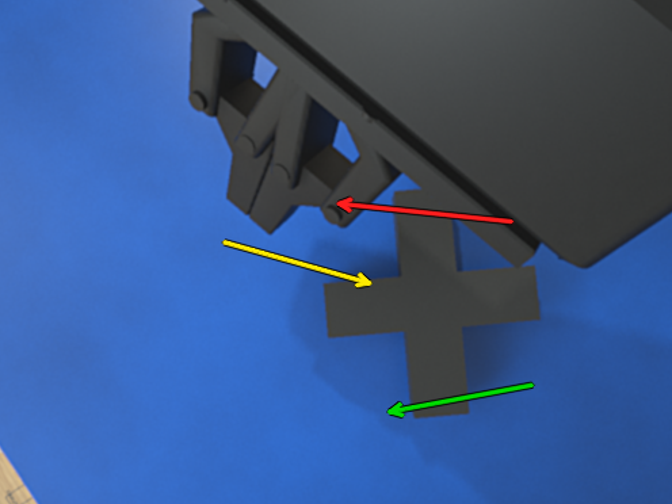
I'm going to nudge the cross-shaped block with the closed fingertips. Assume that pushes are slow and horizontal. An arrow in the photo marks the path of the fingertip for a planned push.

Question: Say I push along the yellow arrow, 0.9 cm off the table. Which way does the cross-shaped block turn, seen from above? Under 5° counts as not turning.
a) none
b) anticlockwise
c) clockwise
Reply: b
